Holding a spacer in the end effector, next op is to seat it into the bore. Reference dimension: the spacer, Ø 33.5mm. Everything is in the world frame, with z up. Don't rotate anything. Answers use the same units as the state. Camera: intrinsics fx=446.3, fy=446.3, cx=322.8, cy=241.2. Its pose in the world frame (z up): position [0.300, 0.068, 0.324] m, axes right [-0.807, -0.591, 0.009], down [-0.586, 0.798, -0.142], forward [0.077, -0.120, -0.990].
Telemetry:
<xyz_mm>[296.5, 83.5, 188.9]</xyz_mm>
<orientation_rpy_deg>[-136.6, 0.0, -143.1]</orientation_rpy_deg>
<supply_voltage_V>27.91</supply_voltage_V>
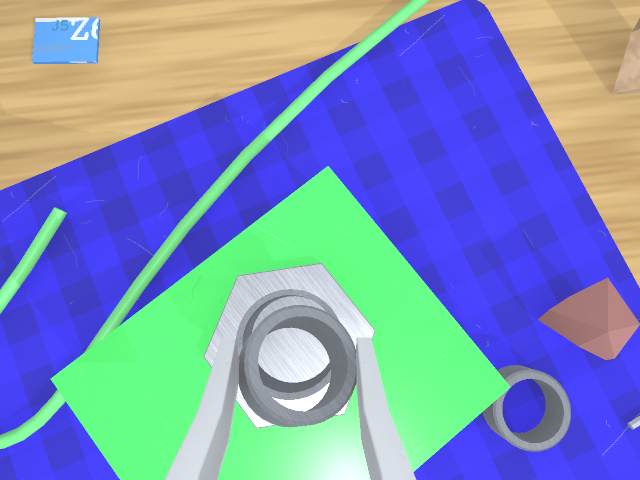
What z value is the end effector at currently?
188.9 mm
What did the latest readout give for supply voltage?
27.91 V
